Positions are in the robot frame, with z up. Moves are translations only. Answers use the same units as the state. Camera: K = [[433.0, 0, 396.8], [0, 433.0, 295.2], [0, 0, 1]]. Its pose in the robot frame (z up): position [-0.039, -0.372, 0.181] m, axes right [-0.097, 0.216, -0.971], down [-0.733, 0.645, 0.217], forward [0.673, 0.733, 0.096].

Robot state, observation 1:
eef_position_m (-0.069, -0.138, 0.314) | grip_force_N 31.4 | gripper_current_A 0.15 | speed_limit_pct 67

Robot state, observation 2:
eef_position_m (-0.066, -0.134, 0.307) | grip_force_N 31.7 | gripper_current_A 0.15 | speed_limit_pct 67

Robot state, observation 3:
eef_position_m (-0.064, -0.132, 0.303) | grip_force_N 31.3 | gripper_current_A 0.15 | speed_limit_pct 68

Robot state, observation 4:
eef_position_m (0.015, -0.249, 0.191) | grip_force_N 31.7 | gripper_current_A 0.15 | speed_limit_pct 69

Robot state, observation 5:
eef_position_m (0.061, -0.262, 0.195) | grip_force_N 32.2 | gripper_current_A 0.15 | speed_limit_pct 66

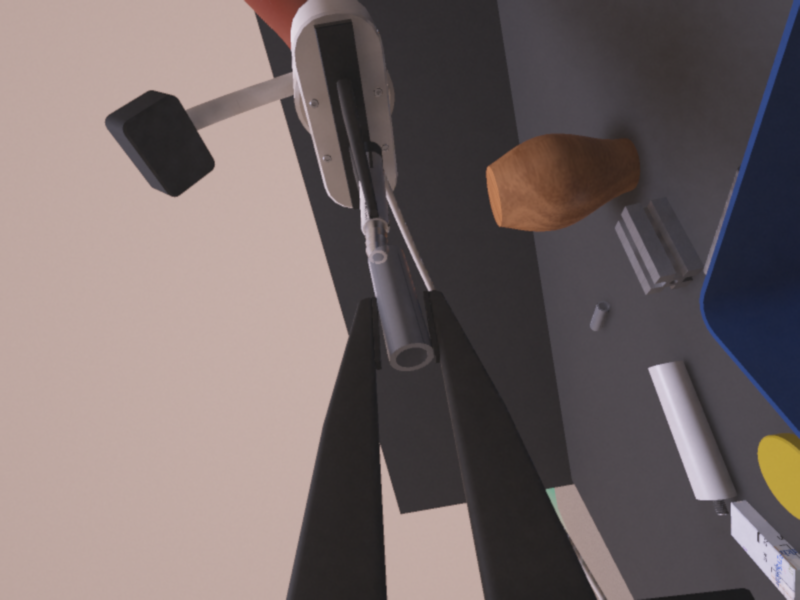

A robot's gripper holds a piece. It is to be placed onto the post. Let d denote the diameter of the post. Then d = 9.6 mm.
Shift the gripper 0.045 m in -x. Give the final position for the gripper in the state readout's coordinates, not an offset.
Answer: (0.016, -0.262, 0.195)
